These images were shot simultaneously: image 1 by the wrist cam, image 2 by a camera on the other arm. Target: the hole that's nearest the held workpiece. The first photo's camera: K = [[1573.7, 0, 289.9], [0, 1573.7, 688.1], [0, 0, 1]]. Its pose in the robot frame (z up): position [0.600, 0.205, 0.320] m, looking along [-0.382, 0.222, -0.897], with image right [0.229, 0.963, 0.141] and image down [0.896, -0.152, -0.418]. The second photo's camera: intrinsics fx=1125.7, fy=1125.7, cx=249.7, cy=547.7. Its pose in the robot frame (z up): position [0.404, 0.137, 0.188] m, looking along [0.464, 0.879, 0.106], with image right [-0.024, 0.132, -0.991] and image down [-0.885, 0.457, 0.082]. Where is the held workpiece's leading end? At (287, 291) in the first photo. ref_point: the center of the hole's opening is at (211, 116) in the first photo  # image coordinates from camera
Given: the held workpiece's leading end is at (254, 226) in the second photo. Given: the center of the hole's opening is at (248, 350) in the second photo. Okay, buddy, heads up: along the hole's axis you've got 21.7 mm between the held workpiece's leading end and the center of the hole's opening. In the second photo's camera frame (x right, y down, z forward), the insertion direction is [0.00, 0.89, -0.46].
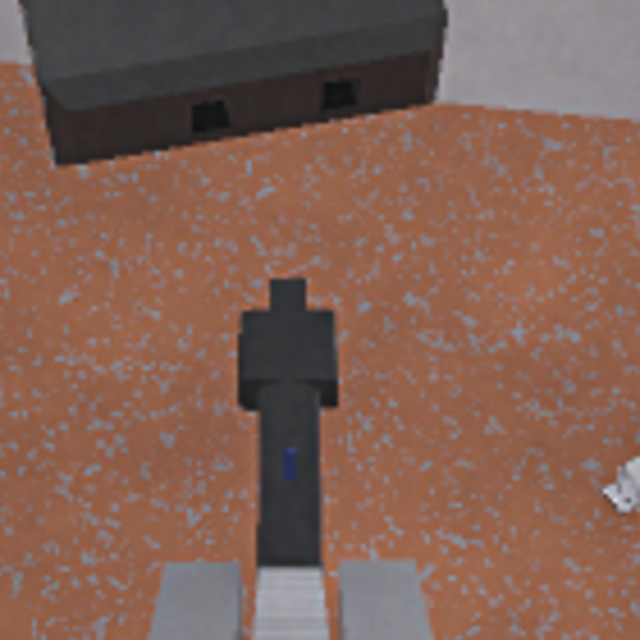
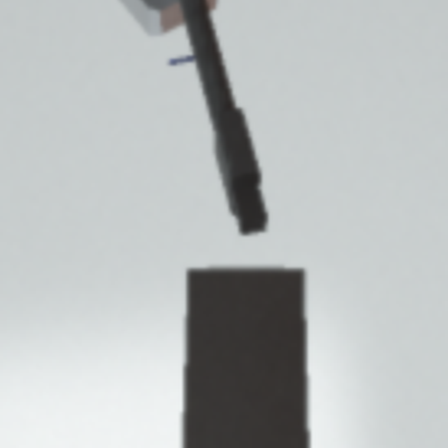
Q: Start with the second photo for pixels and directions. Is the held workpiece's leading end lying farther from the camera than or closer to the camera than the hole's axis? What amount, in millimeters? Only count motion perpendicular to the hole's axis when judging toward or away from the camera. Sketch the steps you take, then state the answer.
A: The second photo: tip at (254, 226), hole at (248, 350)
The first photo: tip at (287, 291), hole at (211, 116)
Let g be the gap along the axis, d the offset away from the second photo's camera, and s the offset to the right in the second photo
s ≈ 0.8 mm
In the second photo it looks 15.5 mm out along the axis: 0.79 g - 0.61 d = 15.5
In the first photo it looks 2.7 mm across the axis (right is positive): 0.99 d - 0.16 s = 2.7
Solving: g = 21.8 mm, d = 2.9 mm
So: farther, 2.9 mm
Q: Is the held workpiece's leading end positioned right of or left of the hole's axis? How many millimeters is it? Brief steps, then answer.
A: Tip at (254, 226), hole at (248, 350)
Gap along the axis ≈ 21.7 mm
Pushed straight in, it lands at (254, 365)
Its miss has a component of 6.6 px right
Scale that way ≈ 8.5 px/mm
Offset = 6.6 / 8.5 = 0.8 mm
So: right, 0.8 mm
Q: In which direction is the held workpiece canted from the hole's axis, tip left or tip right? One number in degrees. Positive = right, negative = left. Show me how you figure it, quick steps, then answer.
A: Tip at (254, 226)
30 mm back along its center line: (201, 32)
If it were straight, that would be at (254, 64)
The difference has a component of 51.7 px left
At about 7.29 px/mm, that's 51.7 / 7.29 = 7.1 mm
Its rear end leans asin(7.1 / 30) = 14° that way, so its tip points right
So: 14
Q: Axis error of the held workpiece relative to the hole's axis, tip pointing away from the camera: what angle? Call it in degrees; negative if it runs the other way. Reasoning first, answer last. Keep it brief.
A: Tip at (254, 226)
30 mm back along its center line: (201, 32)
If it were straight, that would be at (254, 64)
The difference has a component of 40.3 px closer to the camera
At about 6.24 px/mm, that's 40.3 / 6.24 = 6.5 mm
Its rear end leans asin(6.5 / 30) = 13° that way, so its tip points farther from the camera
So: 13
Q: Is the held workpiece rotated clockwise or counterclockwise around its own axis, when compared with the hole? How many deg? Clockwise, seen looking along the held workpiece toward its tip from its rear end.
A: Unclear from this view: probably between 12 degrees clockwise and 19 degrees counterclockwise. I'd look again from closer, or from another side.
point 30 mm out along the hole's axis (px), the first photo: (277, 363)
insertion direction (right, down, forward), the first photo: [-0.23, -0.91, 0.36]
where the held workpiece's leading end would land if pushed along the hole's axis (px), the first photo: (239, 117)
